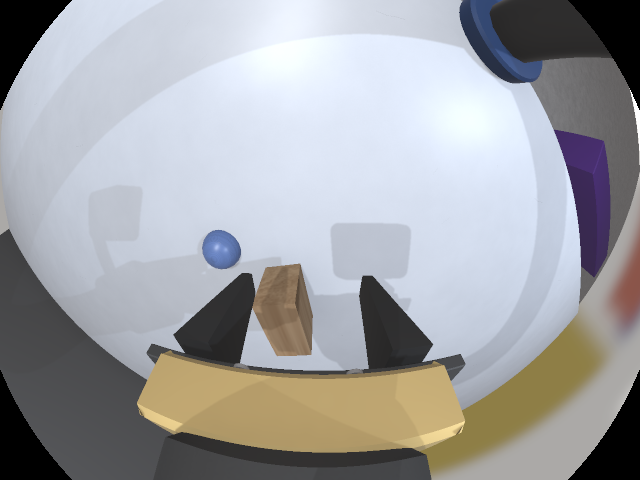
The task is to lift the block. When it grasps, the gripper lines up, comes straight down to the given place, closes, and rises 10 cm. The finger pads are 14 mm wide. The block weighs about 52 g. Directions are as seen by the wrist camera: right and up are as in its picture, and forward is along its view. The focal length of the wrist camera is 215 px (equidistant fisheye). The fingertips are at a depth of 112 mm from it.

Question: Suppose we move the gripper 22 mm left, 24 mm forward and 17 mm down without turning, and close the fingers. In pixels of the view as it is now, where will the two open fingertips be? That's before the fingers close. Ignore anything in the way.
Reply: (235, 298) and (319, 302)

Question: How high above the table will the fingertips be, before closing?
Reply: 43 mm

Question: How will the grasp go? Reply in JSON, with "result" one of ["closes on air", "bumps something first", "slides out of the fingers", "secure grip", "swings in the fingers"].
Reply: {"result": "secure grip"}

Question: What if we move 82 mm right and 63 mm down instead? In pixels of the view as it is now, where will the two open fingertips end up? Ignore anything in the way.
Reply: (392, 376) and (464, 361)

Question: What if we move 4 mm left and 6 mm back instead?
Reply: (244, 285) and (355, 288)

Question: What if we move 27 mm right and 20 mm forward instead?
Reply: (305, 278) and (395, 278)

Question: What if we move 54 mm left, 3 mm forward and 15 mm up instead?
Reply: (176, 254) and (261, 258)
